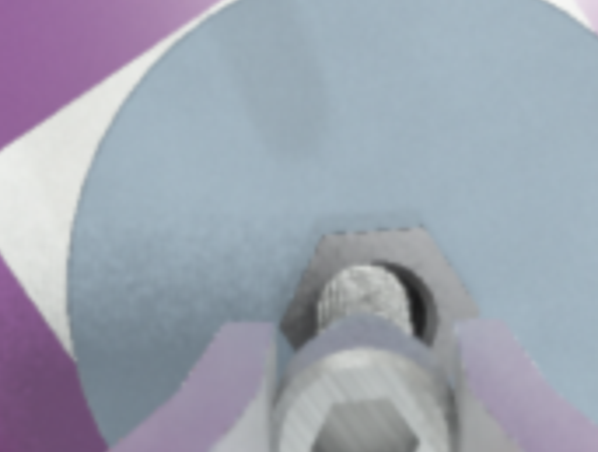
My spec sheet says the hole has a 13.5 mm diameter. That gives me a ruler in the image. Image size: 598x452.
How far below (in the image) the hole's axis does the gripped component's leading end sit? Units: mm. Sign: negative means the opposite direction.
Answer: -3
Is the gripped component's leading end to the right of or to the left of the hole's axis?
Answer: left
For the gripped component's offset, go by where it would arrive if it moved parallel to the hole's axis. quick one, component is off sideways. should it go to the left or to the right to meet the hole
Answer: to the right
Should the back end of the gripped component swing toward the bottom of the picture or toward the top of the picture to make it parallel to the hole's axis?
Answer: up
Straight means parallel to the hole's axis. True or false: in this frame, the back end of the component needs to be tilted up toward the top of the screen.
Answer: True
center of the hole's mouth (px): (380, 319)
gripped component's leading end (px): (363, 307)
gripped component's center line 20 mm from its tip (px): (363, 356)
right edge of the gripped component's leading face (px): (406, 307)
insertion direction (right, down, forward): [-0.04, 0.02, 1.00]
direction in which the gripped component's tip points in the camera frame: [-0.01, -0.12, 0.99]
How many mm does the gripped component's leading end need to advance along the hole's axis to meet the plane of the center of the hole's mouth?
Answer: Hard to tell from nearly end-on: about 4 to 23 mm. A side view would settle it.
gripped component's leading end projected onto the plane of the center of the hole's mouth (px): (361, 296)
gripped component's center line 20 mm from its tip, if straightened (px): (368, 331)
